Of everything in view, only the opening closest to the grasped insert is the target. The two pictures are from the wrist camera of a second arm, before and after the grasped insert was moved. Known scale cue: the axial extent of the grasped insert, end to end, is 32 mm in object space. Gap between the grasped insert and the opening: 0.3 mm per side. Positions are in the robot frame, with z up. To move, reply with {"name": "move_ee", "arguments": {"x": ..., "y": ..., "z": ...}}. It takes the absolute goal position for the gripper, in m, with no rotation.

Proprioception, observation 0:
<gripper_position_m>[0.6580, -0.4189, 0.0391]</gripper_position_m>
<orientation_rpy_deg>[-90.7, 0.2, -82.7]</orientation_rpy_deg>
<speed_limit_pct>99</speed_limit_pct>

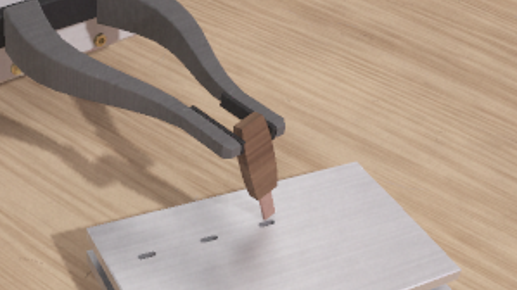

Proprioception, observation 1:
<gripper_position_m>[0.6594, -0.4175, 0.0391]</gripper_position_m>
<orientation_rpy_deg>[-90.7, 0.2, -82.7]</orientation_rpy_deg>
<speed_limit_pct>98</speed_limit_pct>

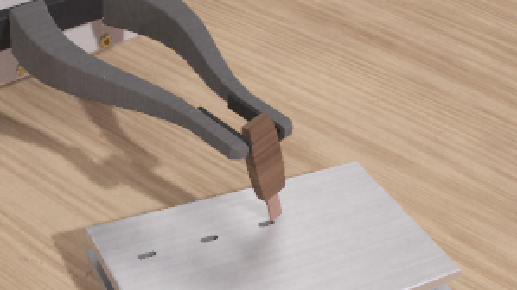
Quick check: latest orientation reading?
[-90.7, 0.2, -82.7]
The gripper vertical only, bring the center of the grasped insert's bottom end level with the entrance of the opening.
{"name": "move_ee", "arguments": {"x": 0.6594, "y": -0.4175, "z": 0.0384}}
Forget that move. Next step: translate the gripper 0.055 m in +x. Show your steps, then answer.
Now at [0.6594, -0.4175, 0.0391]
Move by [0.0550, 0.0000, 0.0000]
x: 0.6594 + 0.0550 = 0.7144
y: -0.4175 + 0.0000 = -0.4175
z: 0.0391 + 0.0000 = 0.0391
Answer: {"name": "move_ee", "arguments": {"x": 0.7144, "y": -0.4175, "z": 0.0391}}
